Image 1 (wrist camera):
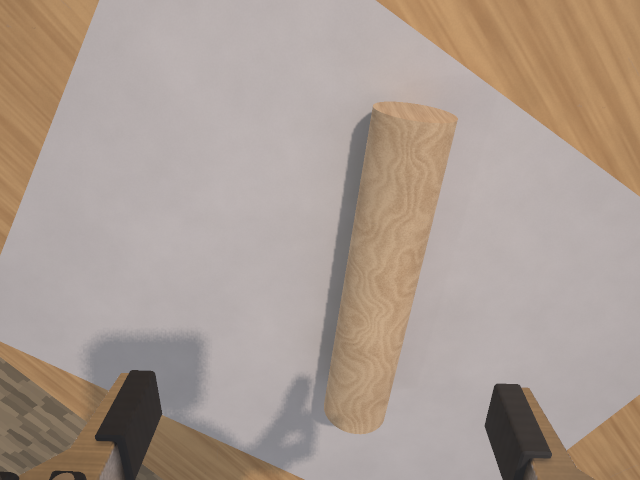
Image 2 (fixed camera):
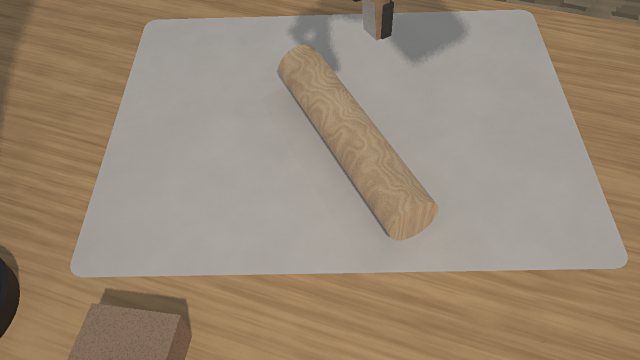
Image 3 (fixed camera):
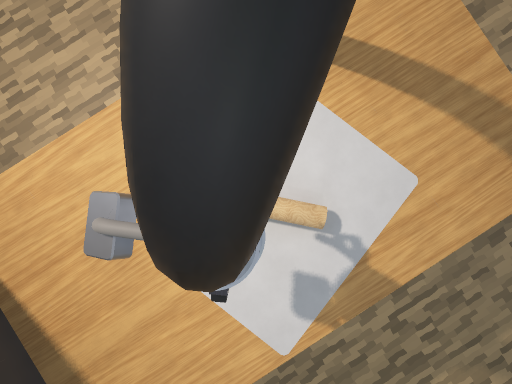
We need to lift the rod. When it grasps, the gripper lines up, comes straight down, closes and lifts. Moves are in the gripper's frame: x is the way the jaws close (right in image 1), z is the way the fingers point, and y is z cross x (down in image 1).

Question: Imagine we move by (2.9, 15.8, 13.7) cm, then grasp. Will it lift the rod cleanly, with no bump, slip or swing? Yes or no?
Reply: No
